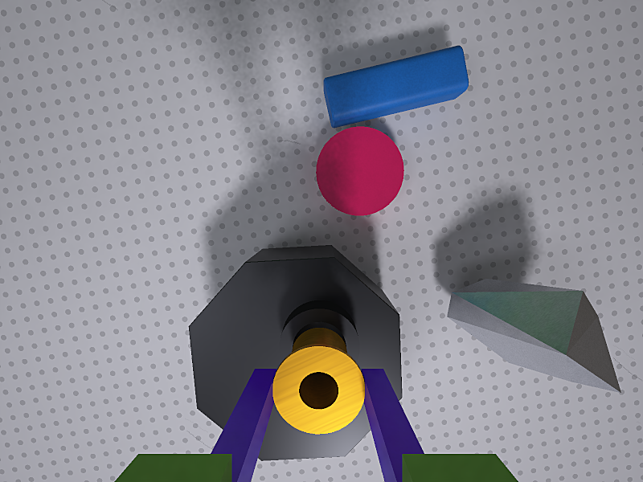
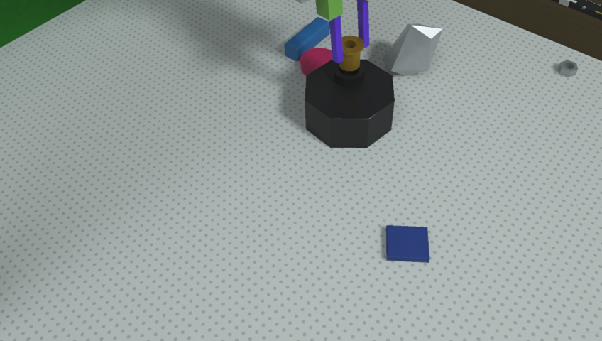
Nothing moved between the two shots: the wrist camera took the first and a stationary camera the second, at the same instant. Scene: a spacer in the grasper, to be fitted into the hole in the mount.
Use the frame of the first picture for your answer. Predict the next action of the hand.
It's lined up and straight, so guide it straight in.

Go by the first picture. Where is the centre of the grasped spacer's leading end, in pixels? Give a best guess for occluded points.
(319,354)

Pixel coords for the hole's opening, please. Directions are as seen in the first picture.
(319,347)

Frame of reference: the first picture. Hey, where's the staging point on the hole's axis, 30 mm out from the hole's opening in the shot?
(318,383)

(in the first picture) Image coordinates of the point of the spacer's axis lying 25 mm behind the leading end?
(318,386)

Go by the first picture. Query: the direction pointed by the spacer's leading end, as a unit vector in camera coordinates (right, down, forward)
[0.00, -0.11, 0.99]

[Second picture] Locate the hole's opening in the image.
(349,68)

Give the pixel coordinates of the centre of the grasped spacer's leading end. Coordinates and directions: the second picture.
(349,64)

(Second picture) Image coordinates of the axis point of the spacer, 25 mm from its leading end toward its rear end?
(350,46)

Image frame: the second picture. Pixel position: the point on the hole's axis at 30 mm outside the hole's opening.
(350,47)

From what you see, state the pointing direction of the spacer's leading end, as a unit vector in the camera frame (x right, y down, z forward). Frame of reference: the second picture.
[0.04, 0.65, 0.76]

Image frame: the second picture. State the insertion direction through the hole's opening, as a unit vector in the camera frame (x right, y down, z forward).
[0.04, 0.66, 0.75]

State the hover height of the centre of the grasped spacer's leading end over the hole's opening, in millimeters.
6.5 mm

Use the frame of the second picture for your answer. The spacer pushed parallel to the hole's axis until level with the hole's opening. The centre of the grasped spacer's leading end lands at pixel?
(349,68)

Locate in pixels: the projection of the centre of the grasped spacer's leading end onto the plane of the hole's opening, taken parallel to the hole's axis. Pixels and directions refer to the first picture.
(319,347)
